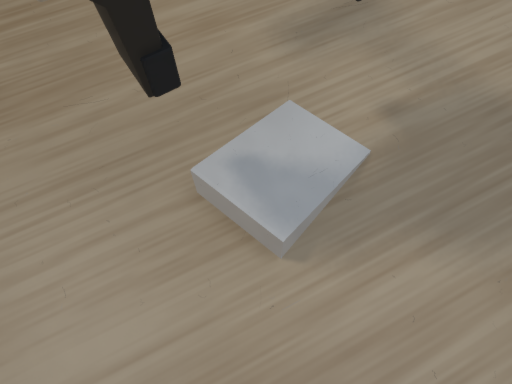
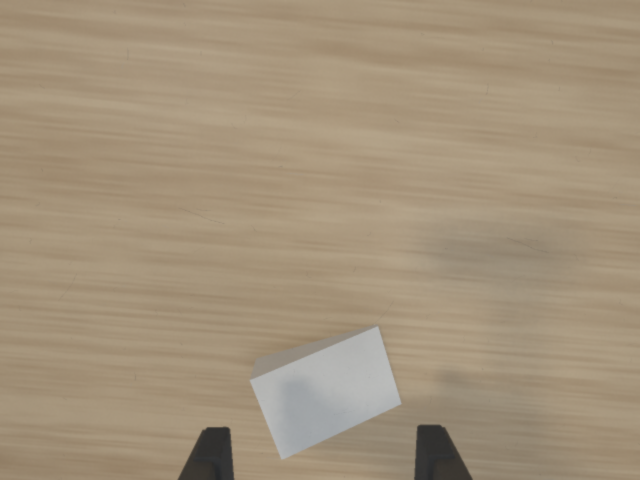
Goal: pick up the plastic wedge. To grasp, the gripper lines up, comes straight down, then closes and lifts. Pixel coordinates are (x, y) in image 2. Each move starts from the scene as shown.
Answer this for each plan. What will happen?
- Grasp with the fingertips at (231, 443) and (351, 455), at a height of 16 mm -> It slips out of the fingers as they lift.
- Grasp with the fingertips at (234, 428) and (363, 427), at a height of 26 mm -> The fingers miss it, and close on air.
